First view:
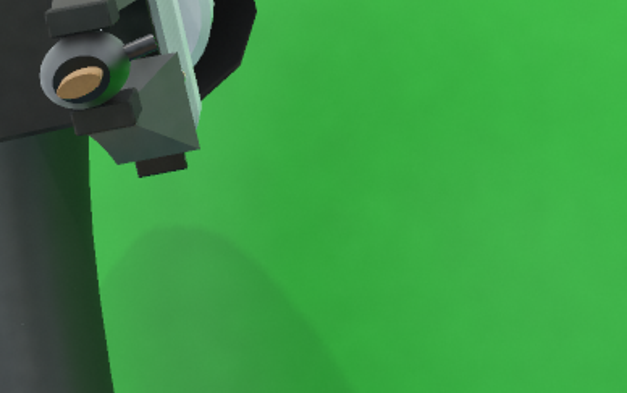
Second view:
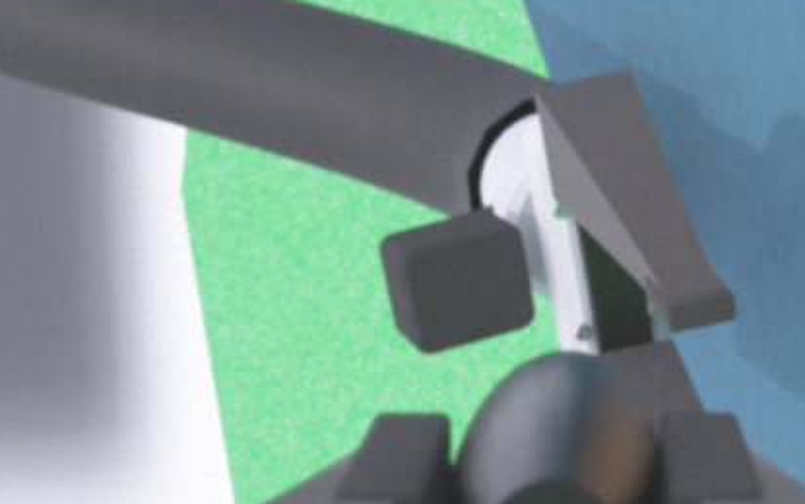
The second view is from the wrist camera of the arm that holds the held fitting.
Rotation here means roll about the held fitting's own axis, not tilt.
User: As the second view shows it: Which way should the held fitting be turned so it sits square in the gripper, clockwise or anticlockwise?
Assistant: Anticlockwise
